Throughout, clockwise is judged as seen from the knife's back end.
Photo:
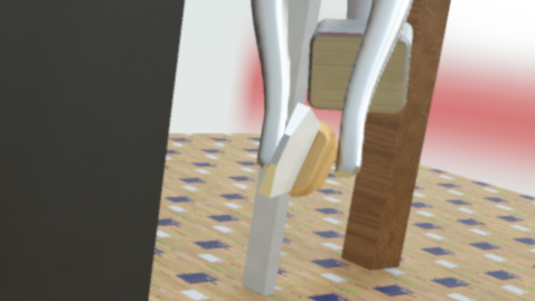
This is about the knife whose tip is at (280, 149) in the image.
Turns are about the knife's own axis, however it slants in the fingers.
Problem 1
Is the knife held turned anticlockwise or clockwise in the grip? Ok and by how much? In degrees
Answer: Anticlockwise, 19 deg

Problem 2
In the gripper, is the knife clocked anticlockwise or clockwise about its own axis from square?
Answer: Anticlockwise
